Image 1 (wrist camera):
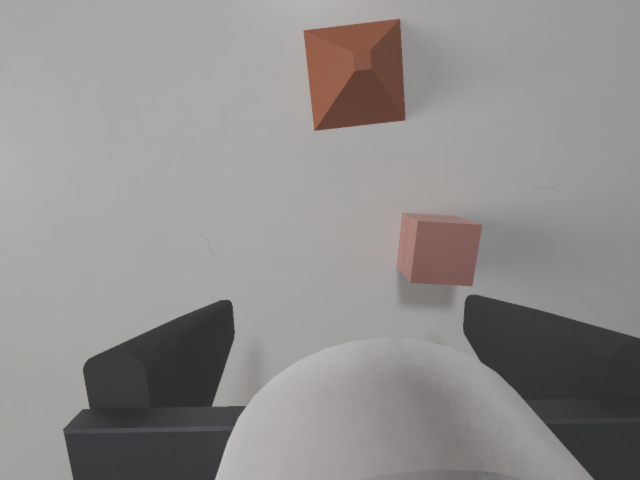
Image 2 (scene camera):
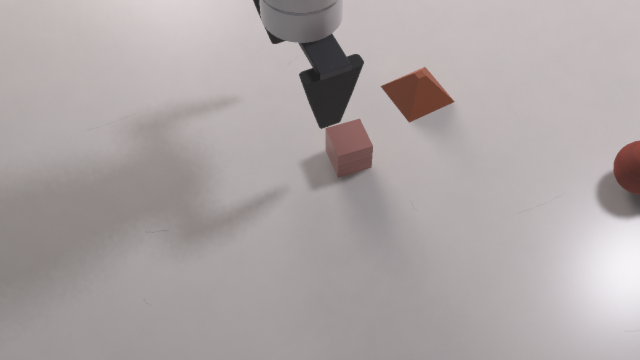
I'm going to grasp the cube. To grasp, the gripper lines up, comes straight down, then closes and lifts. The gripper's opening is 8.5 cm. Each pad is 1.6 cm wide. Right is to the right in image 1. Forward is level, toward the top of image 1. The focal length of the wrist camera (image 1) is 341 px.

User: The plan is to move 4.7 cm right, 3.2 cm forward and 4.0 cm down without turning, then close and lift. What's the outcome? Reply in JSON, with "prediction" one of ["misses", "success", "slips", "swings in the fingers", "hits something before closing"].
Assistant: {"prediction": "success"}

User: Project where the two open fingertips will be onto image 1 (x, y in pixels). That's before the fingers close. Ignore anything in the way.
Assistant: [351, 219] and [534, 215]

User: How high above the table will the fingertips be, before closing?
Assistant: 1.3 cm
